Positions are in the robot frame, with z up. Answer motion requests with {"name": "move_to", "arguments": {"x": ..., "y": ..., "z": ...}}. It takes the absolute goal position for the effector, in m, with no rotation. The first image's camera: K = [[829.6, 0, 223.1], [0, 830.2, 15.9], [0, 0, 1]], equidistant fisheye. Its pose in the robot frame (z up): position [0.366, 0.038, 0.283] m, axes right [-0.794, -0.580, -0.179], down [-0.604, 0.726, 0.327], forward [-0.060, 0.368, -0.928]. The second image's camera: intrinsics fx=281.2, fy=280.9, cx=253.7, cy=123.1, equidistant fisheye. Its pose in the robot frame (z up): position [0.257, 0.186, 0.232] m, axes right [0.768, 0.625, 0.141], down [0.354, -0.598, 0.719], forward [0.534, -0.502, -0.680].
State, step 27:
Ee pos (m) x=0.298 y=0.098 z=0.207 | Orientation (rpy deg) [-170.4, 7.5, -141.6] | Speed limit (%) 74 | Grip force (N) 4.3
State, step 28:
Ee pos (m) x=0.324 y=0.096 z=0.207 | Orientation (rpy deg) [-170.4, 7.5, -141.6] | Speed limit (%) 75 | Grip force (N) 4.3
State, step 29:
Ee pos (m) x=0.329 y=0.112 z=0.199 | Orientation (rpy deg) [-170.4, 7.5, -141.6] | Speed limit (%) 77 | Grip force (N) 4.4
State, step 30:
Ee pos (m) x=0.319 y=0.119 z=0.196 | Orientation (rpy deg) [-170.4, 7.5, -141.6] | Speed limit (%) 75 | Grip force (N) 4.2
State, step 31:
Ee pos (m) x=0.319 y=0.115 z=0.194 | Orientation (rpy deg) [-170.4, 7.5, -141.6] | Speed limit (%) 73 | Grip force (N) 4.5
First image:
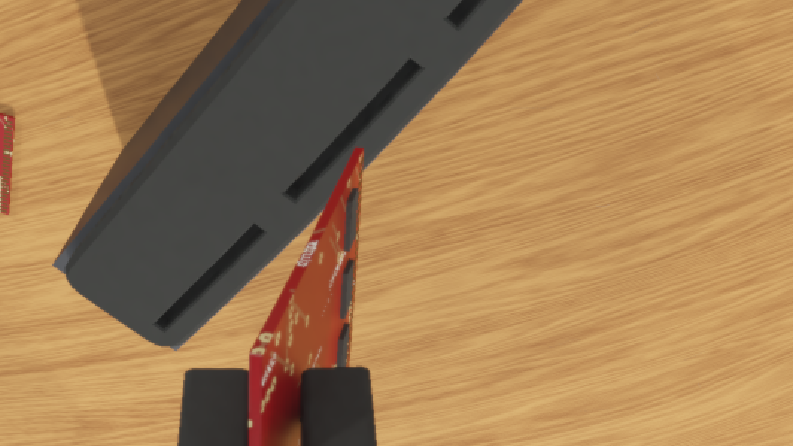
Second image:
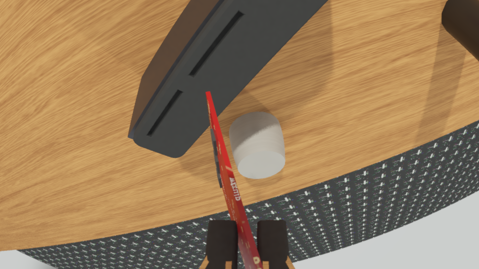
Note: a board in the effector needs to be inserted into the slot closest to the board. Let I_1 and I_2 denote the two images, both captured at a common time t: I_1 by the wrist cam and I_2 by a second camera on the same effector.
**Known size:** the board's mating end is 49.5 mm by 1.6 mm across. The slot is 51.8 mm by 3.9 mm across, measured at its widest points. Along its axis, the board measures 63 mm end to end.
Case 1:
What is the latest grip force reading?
4.5 N

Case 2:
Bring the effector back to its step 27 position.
{"name": "move_to", "arguments": {"x": 0.298, "y": 0.098, "z": 0.207}}
